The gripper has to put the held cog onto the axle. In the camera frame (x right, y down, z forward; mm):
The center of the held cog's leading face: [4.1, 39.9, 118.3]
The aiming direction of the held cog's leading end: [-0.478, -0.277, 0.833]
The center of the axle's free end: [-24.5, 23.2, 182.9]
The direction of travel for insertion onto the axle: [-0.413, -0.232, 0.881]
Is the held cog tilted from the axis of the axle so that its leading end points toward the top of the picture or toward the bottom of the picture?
Up

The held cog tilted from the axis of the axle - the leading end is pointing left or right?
Left

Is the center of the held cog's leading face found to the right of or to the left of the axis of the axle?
Left
